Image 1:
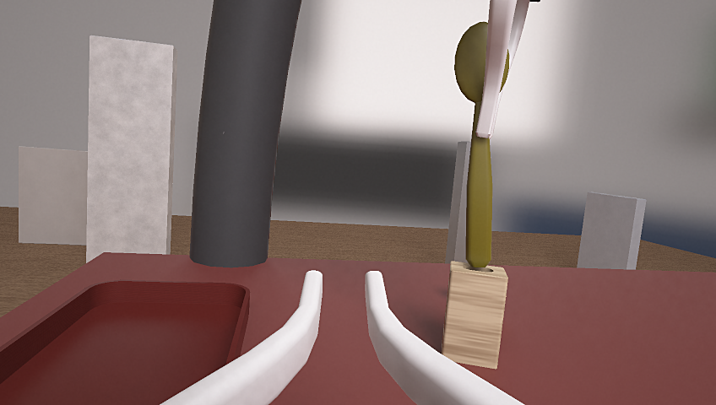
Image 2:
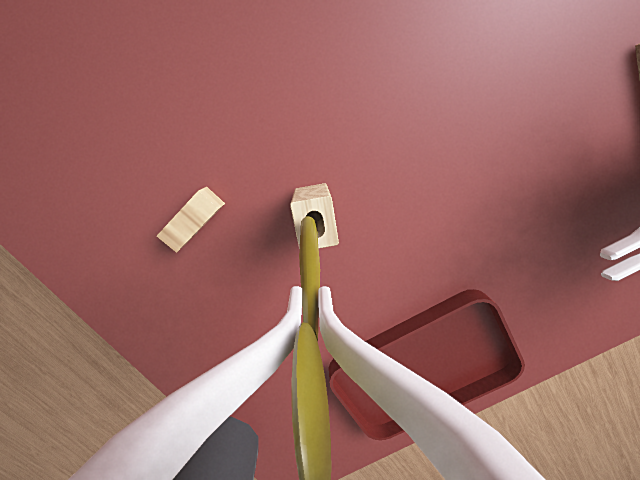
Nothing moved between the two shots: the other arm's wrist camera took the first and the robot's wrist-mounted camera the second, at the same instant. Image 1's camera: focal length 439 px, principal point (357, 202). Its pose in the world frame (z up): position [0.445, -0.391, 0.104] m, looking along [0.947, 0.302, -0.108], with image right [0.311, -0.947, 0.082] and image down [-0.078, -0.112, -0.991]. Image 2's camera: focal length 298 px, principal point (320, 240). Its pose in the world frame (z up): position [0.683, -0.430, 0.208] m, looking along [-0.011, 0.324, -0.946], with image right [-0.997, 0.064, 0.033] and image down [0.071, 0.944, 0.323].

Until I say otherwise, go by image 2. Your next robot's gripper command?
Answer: Tilt the grasped spoon handle's tail end 5° toward the viewer, pivoting on its leading end. Turn it 3° clockwise, as seen from its tail end. Shift the grasped spoon handle 3.3 mm to the right. Then slide it straight in.

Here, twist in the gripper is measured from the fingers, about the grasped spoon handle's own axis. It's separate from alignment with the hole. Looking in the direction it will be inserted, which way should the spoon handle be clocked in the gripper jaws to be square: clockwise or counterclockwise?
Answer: Clockwise

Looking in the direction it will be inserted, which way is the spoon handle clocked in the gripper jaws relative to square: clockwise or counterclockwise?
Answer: Counterclockwise
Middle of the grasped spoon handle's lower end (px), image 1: (478, 266)
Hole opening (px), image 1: (478, 268)
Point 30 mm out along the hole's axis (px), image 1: (484, 213)
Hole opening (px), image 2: (315, 224)
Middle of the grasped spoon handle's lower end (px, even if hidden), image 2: (309, 225)
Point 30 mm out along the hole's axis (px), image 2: (316, 242)
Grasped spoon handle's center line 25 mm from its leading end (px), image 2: (309, 244)
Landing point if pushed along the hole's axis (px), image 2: (309, 225)
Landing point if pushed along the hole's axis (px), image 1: (478, 267)
